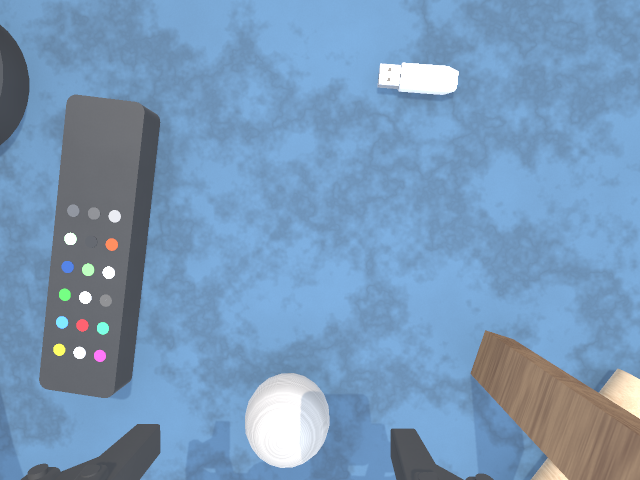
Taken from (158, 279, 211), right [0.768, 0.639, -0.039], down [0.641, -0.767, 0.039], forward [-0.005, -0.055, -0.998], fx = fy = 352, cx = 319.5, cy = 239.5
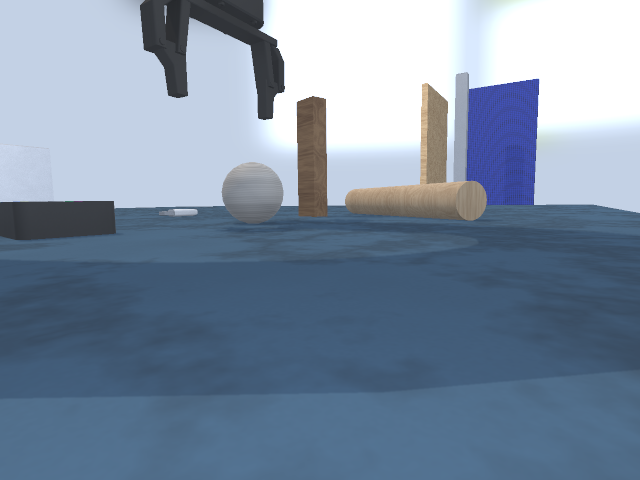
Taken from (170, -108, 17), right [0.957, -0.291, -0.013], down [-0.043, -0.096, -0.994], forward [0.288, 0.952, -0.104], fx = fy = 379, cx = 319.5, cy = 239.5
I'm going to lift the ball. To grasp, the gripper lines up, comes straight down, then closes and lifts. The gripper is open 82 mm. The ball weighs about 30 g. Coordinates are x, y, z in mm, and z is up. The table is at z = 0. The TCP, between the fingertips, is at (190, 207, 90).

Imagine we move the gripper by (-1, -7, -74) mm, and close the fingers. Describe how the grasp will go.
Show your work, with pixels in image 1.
Open fingertips: (216, 368) and (360, 370)
Their height above the table: 16 mm
Way in: clear.
The fingers overlap it by 20 mm from their tips.
They meet a corner or a slope.
That's too steep for friction to hold.
Answer: It slips out as the fingers close.
